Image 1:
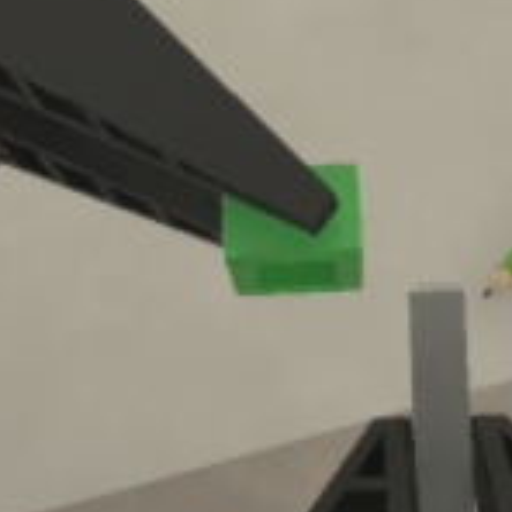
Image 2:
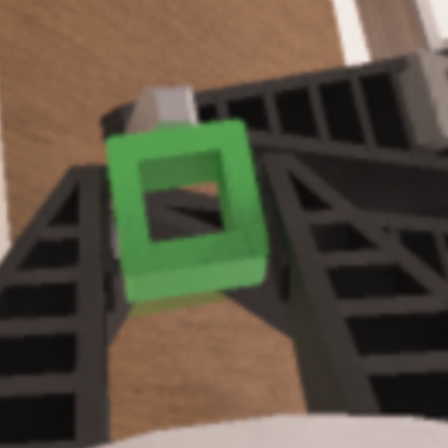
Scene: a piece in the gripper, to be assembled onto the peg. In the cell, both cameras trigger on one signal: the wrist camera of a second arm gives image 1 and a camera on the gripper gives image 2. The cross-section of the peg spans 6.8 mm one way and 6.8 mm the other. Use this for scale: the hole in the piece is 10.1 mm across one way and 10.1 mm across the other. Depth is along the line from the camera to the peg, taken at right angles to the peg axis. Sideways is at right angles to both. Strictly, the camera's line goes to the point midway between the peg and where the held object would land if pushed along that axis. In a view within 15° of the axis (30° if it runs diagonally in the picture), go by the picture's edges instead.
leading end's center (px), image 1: (296, 274)
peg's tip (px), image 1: (434, 283)
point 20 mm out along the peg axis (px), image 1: (428, 127)
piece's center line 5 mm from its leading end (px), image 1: (295, 237)
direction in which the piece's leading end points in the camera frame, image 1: [0.05, 0.92, -0.38]
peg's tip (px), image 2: (172, 105)
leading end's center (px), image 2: (183, 226)
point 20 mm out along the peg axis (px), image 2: (205, 34)
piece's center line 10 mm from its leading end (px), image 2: (185, 199)
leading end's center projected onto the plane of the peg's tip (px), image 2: (180, 231)
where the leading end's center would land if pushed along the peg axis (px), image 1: (296, 289)
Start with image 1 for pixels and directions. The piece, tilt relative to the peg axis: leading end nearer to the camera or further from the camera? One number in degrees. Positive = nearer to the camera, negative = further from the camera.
+11
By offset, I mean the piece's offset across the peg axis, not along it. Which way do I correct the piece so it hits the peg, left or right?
right
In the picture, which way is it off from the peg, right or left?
left
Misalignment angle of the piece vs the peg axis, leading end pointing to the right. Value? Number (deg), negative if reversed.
+1
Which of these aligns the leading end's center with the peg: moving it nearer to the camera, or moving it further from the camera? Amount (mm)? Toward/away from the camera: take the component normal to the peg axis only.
nearer, 2 mm
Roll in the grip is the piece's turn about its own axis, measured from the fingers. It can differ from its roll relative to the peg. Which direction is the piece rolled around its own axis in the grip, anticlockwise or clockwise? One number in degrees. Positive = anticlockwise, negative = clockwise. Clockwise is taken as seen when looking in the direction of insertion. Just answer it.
+5
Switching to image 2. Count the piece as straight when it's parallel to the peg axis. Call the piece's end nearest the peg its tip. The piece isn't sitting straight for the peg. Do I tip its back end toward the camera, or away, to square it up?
Away
